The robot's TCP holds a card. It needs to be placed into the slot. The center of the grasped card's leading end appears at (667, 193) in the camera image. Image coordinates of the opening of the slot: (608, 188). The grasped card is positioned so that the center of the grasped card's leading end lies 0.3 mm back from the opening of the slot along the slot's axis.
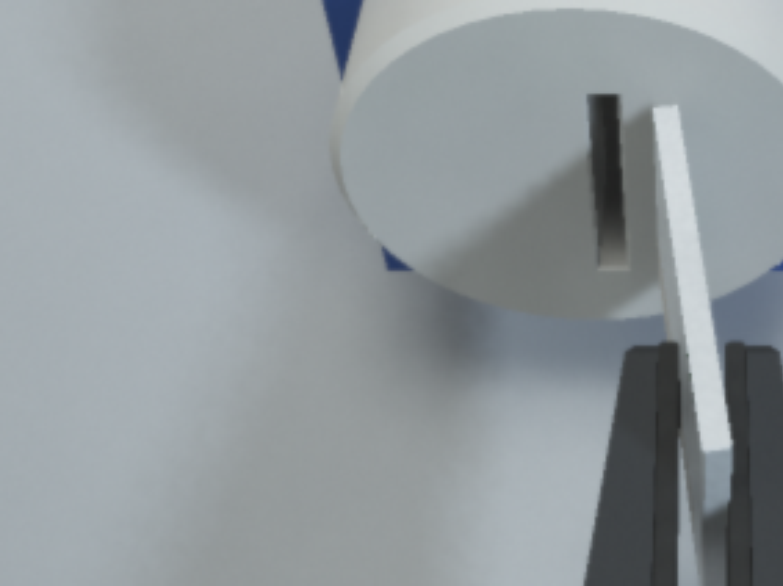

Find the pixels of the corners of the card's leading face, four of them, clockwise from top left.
(652, 106), (677, 103), (680, 271), (658, 274)
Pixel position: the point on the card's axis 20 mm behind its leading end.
(695, 389)
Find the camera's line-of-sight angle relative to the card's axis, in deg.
51°
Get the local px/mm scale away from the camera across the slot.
7.0
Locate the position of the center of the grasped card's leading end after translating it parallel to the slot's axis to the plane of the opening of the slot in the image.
(667, 191)
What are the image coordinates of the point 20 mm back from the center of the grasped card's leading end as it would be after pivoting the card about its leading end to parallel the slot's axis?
(662, 391)
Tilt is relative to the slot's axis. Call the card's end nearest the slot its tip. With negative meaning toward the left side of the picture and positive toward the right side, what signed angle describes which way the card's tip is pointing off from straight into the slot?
-8°
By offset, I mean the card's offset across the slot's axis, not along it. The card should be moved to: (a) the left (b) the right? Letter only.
a
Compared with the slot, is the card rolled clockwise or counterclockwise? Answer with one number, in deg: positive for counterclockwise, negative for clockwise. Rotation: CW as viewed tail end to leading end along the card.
0
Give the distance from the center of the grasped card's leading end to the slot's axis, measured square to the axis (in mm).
5.4 mm
